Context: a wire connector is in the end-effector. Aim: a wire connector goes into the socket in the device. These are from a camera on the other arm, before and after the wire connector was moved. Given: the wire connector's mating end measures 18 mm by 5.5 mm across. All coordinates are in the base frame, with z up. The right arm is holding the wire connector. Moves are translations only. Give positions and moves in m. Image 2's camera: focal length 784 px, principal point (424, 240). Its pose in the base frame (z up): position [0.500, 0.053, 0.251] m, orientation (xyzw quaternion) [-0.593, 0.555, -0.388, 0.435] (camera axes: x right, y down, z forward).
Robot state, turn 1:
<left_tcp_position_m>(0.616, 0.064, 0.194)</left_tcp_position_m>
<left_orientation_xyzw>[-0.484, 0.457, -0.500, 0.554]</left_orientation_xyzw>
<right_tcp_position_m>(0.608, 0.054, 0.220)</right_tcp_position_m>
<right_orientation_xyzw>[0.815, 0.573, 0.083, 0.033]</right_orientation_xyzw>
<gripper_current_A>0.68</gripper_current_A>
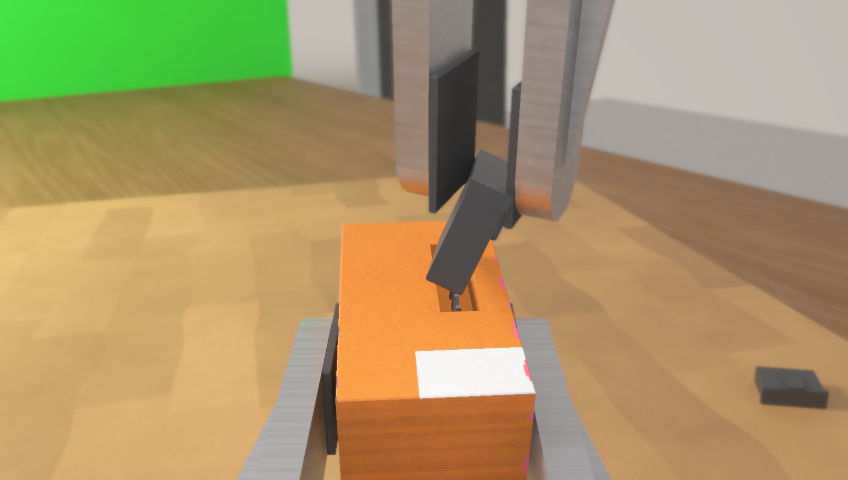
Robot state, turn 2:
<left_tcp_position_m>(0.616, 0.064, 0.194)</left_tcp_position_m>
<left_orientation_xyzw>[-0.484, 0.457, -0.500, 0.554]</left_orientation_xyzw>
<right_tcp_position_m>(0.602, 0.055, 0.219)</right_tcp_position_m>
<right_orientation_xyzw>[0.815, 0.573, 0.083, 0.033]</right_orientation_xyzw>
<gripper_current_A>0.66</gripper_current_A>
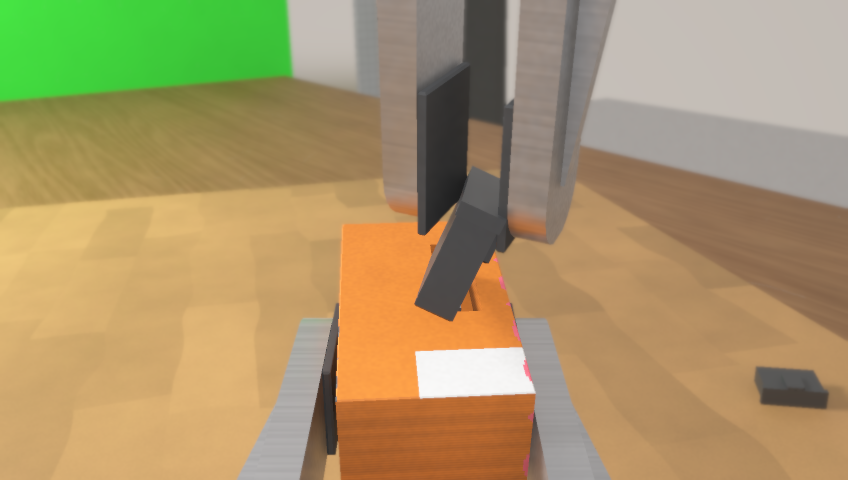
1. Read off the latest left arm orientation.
[-0.484, 0.457, -0.500, 0.554]

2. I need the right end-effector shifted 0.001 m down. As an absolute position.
(0.602, 0.055, 0.218)
